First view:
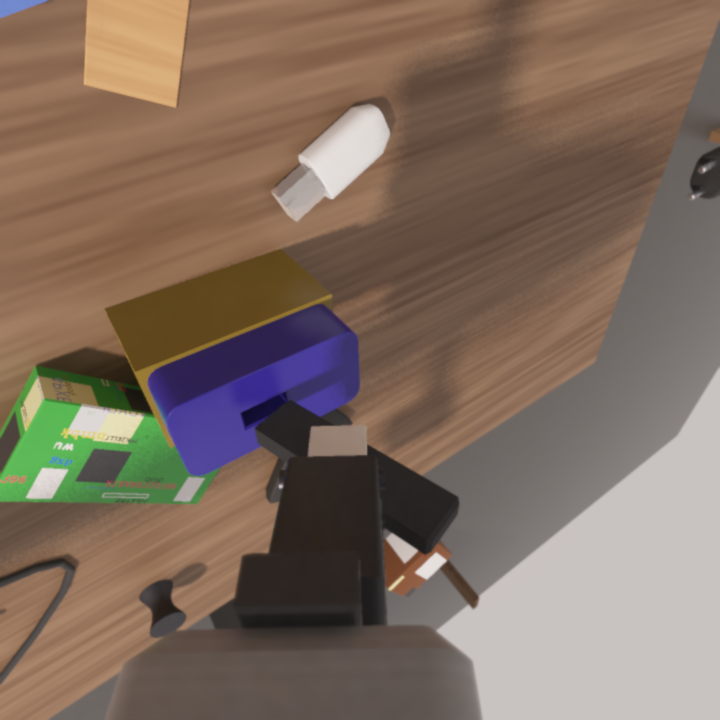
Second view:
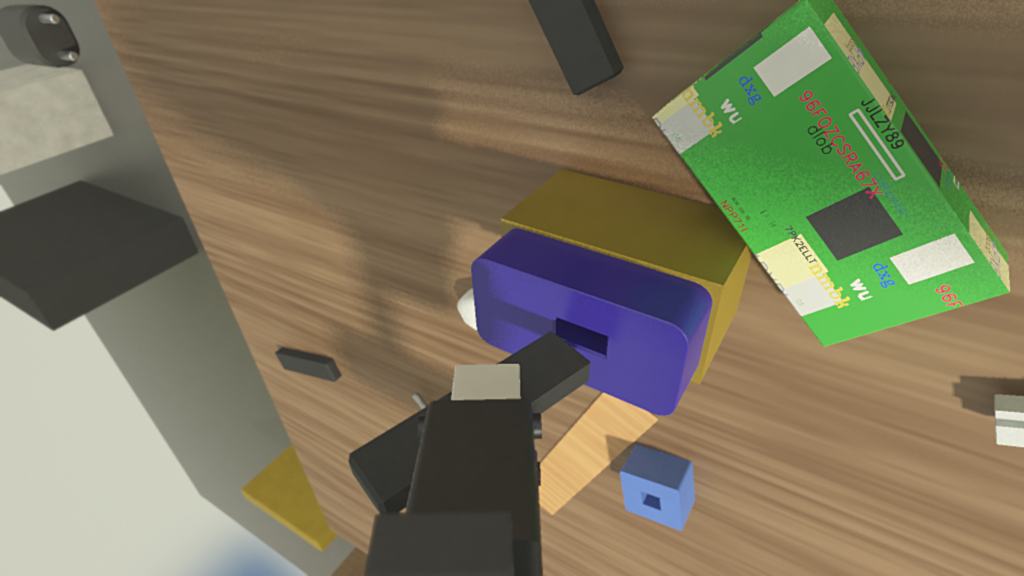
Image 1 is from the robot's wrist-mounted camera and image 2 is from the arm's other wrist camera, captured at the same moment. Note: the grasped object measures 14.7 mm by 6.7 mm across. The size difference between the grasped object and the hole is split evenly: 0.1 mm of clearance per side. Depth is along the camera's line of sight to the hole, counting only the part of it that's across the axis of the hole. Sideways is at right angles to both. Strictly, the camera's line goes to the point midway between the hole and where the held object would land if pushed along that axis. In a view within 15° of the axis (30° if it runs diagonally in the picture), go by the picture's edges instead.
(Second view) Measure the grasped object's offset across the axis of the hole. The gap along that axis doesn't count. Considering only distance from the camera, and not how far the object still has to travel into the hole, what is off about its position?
It is too far from the camera
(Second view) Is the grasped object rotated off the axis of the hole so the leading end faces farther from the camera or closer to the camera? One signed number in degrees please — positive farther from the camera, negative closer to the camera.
-9
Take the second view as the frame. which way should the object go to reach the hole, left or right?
left
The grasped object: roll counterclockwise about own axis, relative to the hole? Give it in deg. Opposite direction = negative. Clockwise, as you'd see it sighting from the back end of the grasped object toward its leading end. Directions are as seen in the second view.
-2
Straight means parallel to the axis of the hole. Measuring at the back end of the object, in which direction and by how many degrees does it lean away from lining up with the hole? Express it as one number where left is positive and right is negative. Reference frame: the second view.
+16°
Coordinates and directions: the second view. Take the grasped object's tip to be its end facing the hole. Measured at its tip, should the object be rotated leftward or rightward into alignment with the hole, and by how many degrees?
Leftward, 16°
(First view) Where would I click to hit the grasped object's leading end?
(271, 419)
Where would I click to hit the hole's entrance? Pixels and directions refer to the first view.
(267, 410)
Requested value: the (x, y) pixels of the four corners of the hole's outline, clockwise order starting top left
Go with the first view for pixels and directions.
(242, 413), (287, 392), (289, 407), (246, 428)
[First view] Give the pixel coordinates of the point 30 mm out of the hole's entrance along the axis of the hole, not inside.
(315, 477)
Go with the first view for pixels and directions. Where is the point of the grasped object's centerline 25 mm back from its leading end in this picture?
(335, 459)
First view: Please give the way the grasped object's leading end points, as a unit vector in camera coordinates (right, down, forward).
[-0.79, -0.38, 0.48]
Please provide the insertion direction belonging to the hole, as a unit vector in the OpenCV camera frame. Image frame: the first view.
[-0.56, -0.55, 0.62]
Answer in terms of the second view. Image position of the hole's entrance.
(579, 337)
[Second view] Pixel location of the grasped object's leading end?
(572, 353)
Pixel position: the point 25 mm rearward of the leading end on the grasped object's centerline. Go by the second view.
(496, 403)
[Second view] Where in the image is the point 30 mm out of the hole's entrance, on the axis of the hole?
(519, 413)
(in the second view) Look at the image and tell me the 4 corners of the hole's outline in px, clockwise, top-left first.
(554, 318), (605, 337), (604, 357), (554, 337)
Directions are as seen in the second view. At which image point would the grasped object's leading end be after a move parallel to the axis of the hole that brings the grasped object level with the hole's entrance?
(581, 341)
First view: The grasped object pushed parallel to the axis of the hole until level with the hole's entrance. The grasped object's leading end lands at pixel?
(264, 409)
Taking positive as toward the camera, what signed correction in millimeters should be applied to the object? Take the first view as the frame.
-1.3 mm
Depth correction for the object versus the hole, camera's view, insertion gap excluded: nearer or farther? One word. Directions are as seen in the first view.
farther
